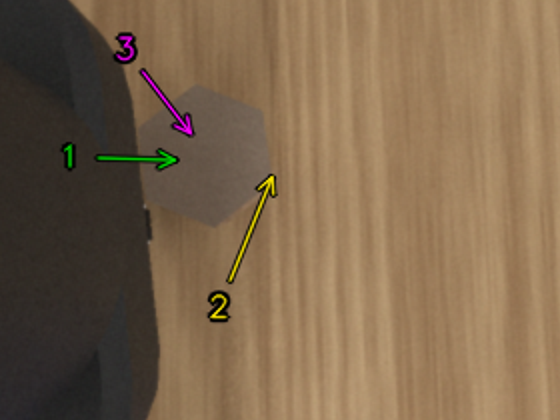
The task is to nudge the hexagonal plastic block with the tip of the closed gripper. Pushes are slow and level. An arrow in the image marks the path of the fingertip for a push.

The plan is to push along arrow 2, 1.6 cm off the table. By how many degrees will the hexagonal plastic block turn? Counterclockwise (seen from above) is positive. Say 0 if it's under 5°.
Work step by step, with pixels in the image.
The push goes from (230, 281) to (272, 177).
In the image, it goes mostly up.
The center of mass is at (211, 160).
The push's line passes right of the center of mass.
Pushing up, right of the center of mass, turns it counterclockwise.
Answer: 24
